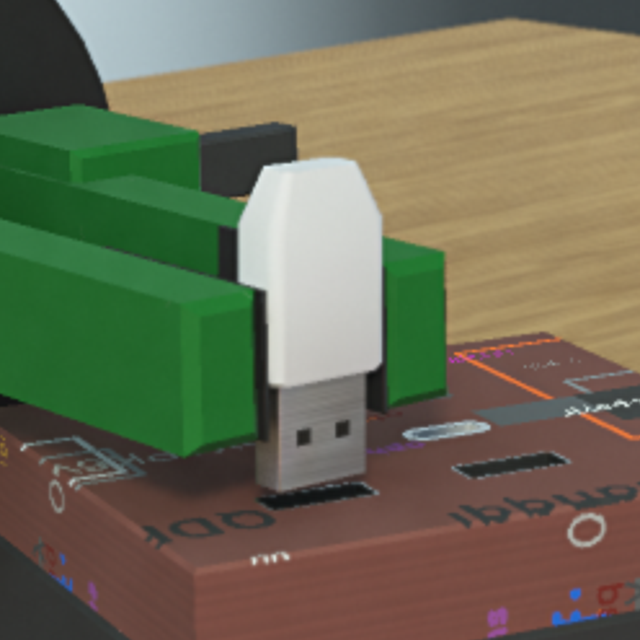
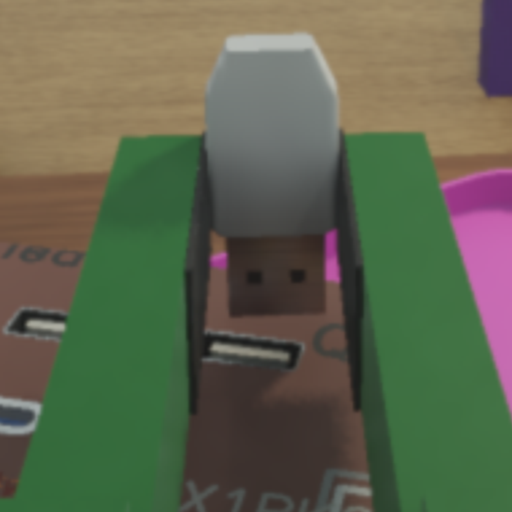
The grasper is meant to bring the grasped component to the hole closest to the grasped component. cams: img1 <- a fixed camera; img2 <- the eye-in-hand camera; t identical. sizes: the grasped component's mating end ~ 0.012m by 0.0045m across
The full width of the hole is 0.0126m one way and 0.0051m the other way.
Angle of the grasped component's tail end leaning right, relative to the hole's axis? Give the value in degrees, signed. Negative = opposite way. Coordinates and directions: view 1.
+1
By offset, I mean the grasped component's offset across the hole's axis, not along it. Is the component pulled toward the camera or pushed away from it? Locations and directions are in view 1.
pulled
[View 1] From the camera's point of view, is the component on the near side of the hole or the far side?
The near side.
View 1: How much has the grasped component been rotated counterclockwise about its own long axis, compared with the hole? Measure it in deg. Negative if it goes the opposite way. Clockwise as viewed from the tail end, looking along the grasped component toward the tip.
+14
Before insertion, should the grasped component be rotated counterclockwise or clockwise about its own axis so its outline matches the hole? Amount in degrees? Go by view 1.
14 degrees clockwise
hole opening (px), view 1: (316, 496)
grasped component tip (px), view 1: (311, 479)
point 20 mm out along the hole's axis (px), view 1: (312, 321)
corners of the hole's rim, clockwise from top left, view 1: (255, 499), (358, 482), (377, 494), (273, 510)
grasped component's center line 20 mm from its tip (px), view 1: (310, 300)
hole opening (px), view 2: (248, 350)
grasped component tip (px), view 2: (277, 306)
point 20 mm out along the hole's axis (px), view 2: (245, 204)
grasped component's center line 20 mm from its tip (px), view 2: (273, 160)
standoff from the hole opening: 3.5 mm
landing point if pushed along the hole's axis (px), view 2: (277, 330)
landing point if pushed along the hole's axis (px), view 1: (311, 510)
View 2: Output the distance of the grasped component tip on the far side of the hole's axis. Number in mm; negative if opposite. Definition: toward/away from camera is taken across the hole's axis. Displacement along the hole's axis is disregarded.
+3.8
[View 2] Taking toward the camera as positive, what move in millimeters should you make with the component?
3.8 mm
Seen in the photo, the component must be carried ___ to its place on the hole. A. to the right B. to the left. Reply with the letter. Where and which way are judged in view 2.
B
